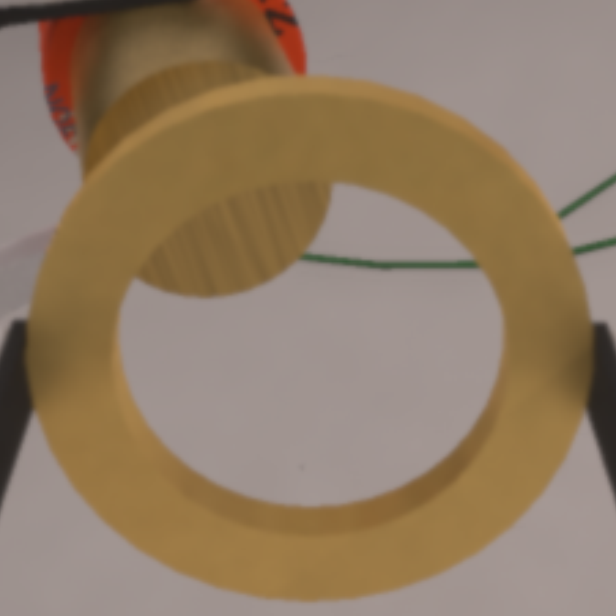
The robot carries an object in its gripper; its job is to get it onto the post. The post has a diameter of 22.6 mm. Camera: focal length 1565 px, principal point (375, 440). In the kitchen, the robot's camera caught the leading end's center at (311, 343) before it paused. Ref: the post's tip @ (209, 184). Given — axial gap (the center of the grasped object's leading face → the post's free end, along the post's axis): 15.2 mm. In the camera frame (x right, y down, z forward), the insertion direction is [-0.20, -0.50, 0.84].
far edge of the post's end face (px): (246, 291)
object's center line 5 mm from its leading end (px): (311, 369)
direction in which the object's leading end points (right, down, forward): [-0.03, -0.49, 0.87]
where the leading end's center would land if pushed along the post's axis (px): (285, 269)
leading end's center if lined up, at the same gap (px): (230, 252)
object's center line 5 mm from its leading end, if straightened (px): (321, 370)
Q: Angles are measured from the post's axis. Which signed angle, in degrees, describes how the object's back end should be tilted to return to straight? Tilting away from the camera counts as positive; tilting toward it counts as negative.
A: +4°
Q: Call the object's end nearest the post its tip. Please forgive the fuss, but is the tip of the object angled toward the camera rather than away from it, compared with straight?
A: No
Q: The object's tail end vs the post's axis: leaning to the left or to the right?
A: left
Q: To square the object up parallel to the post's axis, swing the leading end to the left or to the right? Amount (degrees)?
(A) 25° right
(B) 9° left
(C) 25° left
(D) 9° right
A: B
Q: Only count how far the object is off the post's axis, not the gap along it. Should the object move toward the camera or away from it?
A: toward
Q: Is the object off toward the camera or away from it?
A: away
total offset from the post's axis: 11.2 mm
